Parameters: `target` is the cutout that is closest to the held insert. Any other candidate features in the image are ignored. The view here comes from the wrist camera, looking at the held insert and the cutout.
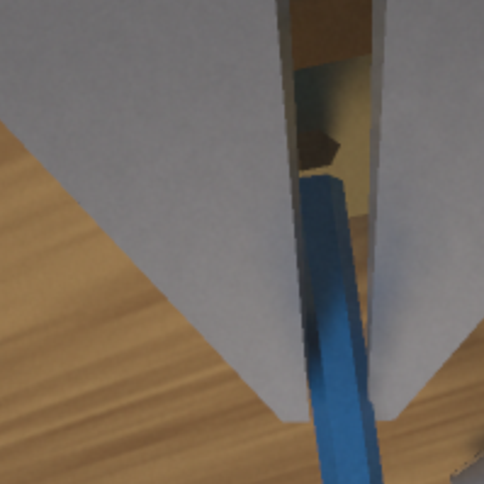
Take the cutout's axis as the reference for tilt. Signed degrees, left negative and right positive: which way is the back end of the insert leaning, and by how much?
+3°

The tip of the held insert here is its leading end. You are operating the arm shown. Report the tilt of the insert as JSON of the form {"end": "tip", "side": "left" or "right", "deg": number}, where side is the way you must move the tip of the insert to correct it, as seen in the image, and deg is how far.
{"end": "tip", "side": "right", "deg": 3}

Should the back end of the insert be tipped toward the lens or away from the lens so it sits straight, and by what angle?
Toward the lens, 20°

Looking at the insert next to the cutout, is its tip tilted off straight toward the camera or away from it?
Its tip is tilted off toward the camera.

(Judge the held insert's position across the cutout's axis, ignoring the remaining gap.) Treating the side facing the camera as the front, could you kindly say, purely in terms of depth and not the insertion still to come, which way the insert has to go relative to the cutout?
Toward the front

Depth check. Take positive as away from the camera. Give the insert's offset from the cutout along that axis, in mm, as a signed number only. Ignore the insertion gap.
+1

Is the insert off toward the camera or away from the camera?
away from the camera
